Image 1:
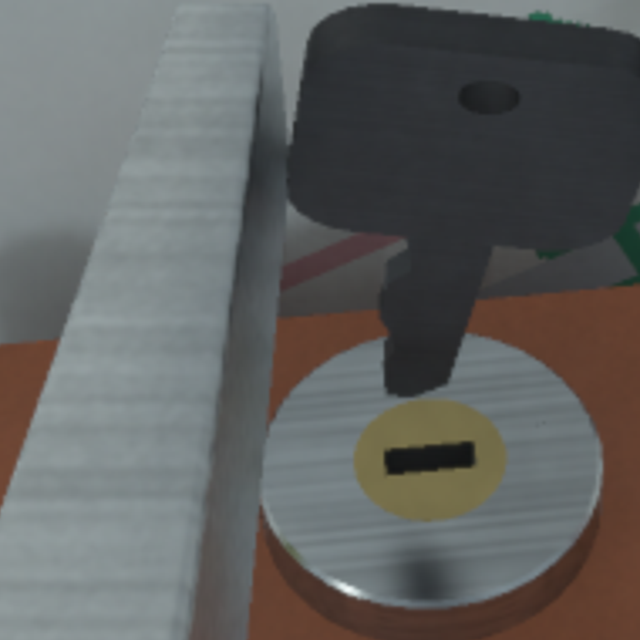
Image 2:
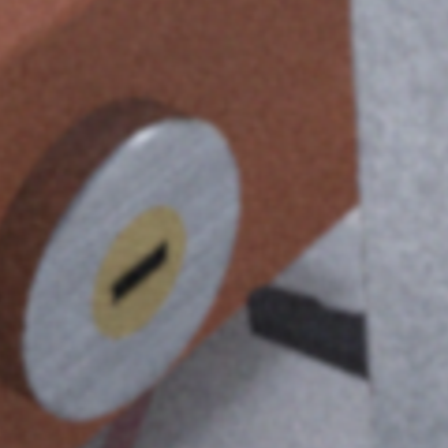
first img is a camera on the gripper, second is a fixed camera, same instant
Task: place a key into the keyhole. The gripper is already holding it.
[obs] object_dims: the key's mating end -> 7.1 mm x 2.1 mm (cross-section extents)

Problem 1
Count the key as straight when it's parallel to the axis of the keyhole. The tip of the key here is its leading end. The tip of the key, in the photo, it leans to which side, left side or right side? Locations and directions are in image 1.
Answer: left

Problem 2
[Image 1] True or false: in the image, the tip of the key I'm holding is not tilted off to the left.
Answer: False

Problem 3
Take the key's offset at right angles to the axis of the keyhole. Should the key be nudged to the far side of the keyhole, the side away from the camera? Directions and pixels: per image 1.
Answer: Yes

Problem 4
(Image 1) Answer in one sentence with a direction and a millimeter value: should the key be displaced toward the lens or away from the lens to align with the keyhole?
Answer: It should be displaced 1.5 mm away from the lens.

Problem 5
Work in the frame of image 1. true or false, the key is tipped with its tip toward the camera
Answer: false

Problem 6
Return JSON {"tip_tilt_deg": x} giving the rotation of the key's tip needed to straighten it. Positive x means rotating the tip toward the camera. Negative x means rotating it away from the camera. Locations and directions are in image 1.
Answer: {"tip_tilt_deg": 15}

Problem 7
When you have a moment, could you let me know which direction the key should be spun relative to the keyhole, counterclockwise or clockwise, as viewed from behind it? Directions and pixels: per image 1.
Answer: Counterclockwise

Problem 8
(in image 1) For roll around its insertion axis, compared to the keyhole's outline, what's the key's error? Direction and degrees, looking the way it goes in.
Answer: Clockwise 7°

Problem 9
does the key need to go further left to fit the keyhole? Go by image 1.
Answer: no
